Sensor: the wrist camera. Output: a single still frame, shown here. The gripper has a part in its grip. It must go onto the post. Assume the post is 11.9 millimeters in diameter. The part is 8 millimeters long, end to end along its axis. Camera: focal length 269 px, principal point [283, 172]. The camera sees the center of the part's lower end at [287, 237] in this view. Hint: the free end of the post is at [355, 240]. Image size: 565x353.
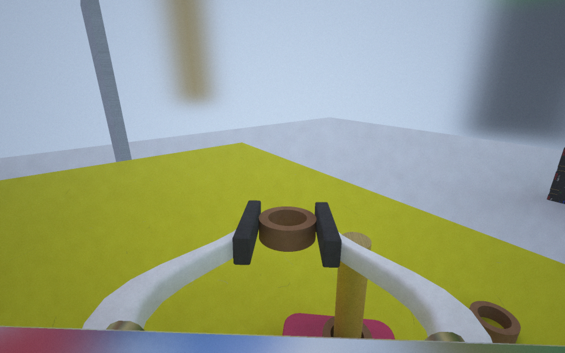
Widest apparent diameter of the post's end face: 32 px
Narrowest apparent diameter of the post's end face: 17 px
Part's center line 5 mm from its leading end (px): [287, 225]
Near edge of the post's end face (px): [357, 249]
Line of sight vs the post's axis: 58°
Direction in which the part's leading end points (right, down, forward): [-0.02, 0.97, 0.26]
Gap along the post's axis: 1 mm
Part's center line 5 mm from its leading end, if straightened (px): [287, 225]
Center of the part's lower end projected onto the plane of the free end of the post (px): [287, 240]
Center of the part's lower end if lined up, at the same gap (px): [355, 237]

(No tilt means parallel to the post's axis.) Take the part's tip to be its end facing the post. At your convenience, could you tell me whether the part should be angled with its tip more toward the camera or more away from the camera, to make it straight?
Away

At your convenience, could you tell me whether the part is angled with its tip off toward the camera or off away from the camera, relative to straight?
Toward

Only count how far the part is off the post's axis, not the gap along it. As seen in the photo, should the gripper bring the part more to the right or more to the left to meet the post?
It should bring it more to the right.

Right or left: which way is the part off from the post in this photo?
It's off to the left.
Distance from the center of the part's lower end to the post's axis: 26 mm
